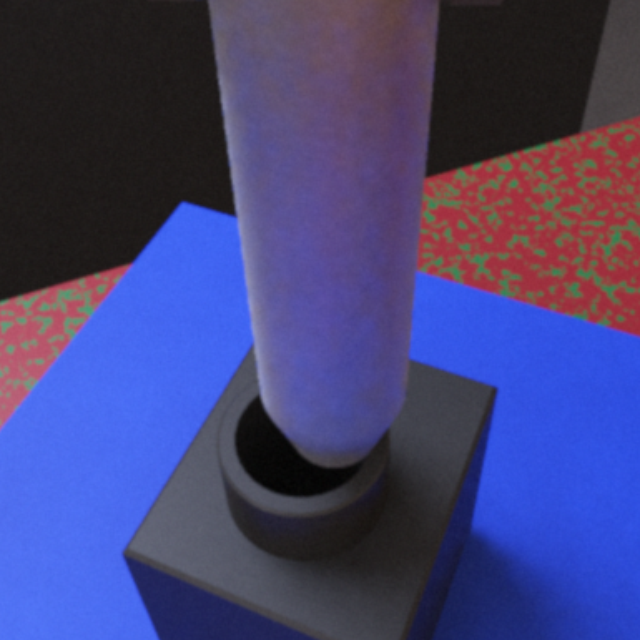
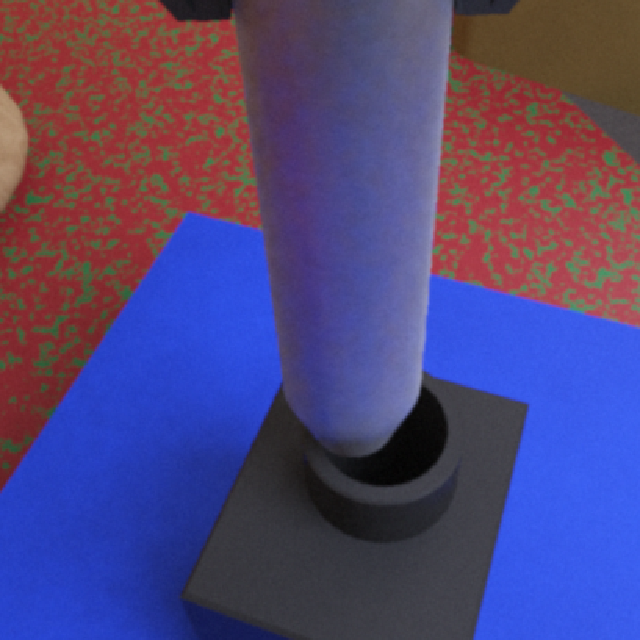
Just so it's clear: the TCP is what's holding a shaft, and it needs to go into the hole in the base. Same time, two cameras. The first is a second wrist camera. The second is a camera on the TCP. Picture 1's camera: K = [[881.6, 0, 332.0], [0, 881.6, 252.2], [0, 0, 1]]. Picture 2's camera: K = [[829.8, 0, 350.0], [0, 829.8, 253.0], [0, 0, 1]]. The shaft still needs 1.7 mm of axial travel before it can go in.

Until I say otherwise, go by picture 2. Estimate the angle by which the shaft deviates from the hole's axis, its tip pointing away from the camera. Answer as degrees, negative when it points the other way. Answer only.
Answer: -1

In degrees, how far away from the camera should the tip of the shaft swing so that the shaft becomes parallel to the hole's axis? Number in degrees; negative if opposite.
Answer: 1

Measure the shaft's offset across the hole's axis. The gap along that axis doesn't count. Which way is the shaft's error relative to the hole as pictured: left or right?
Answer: Left

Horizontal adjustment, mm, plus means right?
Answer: 4.1 mm

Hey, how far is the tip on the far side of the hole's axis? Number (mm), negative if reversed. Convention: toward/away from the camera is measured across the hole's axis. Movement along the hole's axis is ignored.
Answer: -0.2
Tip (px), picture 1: (334, 428)
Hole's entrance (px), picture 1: (303, 435)
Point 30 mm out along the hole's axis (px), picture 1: (290, 278)
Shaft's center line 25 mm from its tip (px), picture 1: (331, 304)
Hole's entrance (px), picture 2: (382, 426)
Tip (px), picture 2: (352, 420)
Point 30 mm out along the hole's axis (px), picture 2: (389, 288)
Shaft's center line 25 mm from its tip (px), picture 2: (349, 303)
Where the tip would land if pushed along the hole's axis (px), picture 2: (352, 427)
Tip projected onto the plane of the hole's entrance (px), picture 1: (335, 436)

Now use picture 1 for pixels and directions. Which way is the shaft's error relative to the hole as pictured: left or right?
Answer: Right

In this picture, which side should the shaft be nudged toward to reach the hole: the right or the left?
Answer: It should be nudged toward the left.
